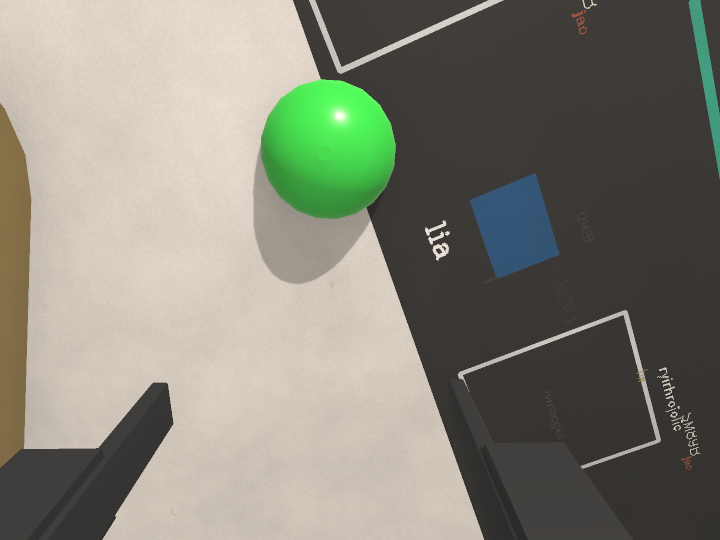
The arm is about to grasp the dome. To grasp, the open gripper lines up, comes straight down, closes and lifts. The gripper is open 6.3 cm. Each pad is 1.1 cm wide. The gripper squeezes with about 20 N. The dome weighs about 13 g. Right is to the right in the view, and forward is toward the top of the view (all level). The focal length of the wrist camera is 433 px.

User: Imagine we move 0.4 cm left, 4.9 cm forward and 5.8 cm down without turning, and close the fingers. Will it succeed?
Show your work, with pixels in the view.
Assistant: Open fingertips: [213, 168] and [407, 168]
Their height above the table: 0.4 cm
Way in: clear.
The fingers overlap it by 1.8 cm from their tips.
Width at the pads: 4.3 cm
Once gripped, the pads press on it about 15° from head-on.
Weight: about 13 g
Center of mass: [327, 152], 0.5 cm horizontally from the middle of where it's gripped
The pads can hold that.
Answer: Yes.

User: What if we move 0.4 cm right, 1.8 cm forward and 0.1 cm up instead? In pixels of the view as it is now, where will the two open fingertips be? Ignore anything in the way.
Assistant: [175, 330] and [468, 328]

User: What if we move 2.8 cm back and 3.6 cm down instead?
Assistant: [226, 414] and [418, 412]

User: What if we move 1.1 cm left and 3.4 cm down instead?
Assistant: [180, 339] and [388, 337]
